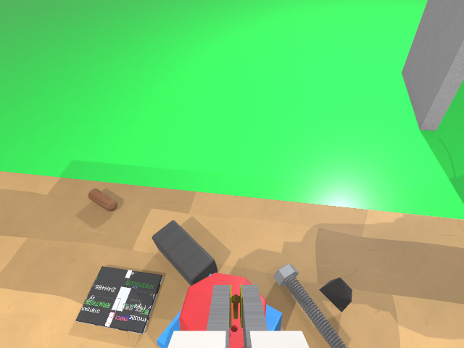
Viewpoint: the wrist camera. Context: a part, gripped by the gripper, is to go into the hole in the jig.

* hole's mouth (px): [234, 328]
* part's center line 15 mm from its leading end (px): [235, 303]
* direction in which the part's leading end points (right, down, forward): [0.00, 0.80, 0.60]
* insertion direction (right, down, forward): [-0.07, 0.84, 0.55]
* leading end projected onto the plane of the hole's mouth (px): [234, 323]
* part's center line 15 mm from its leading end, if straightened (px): [237, 302]
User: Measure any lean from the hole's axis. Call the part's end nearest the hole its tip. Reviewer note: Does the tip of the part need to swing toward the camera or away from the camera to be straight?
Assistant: The tip needs to swing 4° toward the camera.
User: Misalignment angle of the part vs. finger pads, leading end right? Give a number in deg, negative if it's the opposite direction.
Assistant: 0
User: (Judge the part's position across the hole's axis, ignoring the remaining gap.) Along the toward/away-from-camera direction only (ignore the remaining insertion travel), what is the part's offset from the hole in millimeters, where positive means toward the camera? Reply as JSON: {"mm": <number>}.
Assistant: {"mm": -3.1}
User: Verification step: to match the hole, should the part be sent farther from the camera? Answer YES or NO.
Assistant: NO
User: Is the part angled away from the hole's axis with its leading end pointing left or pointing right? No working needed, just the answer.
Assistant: right
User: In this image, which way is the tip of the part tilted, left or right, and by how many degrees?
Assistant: Right, 3 degrees
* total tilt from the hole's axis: 5°
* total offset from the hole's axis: 3.1 mm
